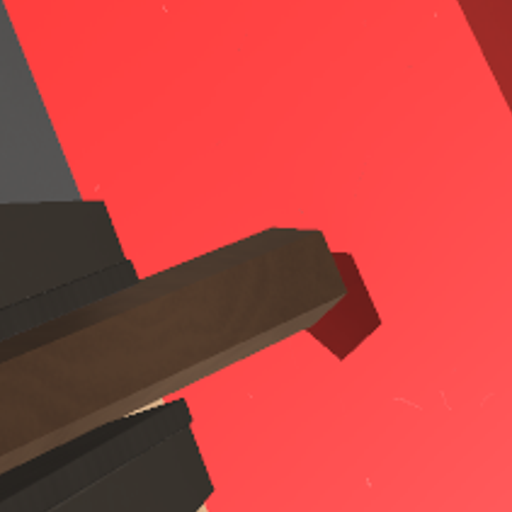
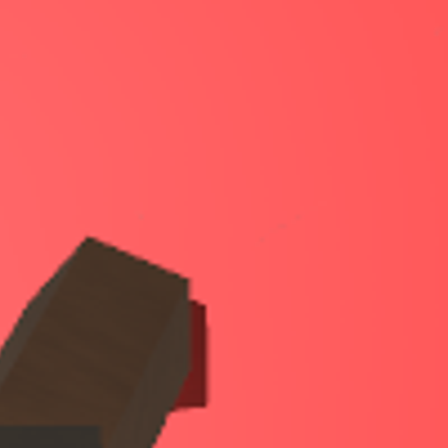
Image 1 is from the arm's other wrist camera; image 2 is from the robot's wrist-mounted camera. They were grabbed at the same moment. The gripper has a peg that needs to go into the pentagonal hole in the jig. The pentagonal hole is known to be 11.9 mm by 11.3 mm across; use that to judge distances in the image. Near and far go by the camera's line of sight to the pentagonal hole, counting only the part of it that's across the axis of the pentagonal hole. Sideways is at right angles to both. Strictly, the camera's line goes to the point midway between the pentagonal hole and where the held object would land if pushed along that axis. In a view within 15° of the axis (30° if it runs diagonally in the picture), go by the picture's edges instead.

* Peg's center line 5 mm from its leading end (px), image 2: [93, 359]
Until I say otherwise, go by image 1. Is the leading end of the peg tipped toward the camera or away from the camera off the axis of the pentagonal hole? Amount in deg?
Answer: Toward, 1°
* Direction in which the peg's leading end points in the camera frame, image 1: [0.73, -0.11, 0.67]
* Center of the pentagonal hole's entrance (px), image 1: [330, 300]
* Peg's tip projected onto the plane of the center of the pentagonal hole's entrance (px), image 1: [316, 266]
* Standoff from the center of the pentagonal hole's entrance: 2 mm
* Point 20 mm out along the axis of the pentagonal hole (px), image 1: [202, 362]
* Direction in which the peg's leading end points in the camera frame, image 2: [0.27, -0.48, 0.84]
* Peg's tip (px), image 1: [303, 272]
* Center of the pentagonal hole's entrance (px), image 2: [127, 346]
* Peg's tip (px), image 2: [116, 314]
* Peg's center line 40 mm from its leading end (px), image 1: [8, 402]
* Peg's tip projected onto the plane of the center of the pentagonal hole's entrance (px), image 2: [126, 295]
